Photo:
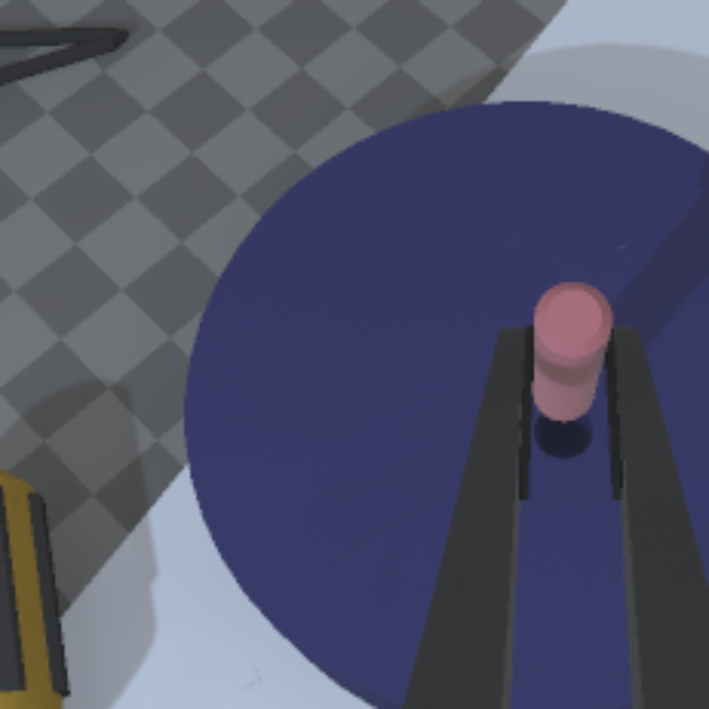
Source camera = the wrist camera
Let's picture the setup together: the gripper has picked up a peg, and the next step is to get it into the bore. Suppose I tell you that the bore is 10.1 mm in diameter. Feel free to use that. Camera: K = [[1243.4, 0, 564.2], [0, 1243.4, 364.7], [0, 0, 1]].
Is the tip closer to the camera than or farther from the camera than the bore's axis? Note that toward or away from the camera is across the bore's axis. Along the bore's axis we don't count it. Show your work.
Tip at (563, 393), bore at (563, 431)
Gap along the axis ≈ 13.8 mm
Pushed straight in, it lands at (563, 423)
Its miss has a component of 7.4 px farther from the camera
Scale that way ≈ 5.47 px/mm
Offset = 7.4 / 5.47 = 1.4 mm
Final answer: farther
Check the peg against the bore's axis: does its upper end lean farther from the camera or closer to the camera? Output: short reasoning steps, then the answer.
If it were straight, the peg would be seen about 22° from end-on
It's seen about 12° from end-on
Its upper end leans 22 - 12 = 10° closer to the camera, so its tip points farther from the camera
Final answer: closer
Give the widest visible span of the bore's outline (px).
59 px
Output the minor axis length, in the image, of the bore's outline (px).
55 px
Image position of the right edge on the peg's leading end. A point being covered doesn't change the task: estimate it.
(584, 393)
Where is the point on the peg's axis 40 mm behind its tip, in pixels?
(571, 332)
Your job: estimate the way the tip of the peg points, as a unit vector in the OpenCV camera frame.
[-0.03, 0.22, 0.98]
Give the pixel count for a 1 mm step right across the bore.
5.9
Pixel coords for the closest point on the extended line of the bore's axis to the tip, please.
(563, 400)
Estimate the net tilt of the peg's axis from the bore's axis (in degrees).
11°
